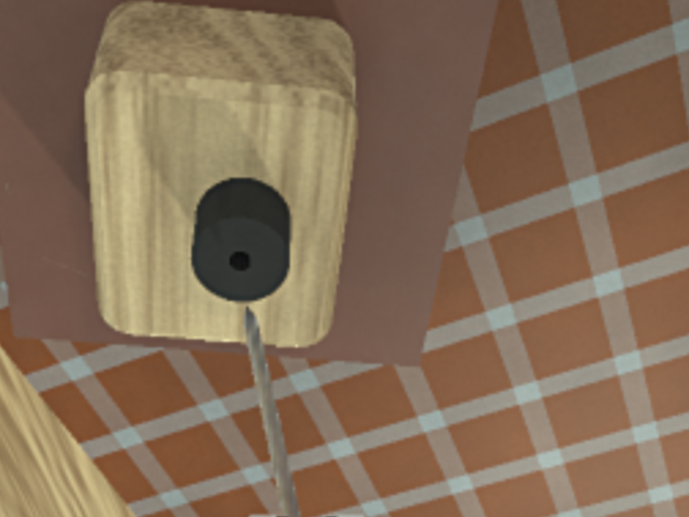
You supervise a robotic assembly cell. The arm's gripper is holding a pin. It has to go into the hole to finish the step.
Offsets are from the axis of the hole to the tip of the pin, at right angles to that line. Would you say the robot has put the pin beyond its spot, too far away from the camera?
Yes

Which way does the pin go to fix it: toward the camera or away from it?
Toward the camera, 4.1 mm.

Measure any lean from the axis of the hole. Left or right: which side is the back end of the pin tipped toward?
Right

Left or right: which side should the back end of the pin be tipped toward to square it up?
Left

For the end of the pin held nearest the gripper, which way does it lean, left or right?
right

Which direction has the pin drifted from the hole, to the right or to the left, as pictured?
It has drifted to the right.

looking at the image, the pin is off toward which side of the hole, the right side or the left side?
the right side

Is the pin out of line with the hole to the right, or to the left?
right

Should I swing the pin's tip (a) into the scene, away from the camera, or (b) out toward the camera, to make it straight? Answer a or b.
b

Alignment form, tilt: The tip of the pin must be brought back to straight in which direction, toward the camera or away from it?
The tip must be brought back 3° toward the camera.
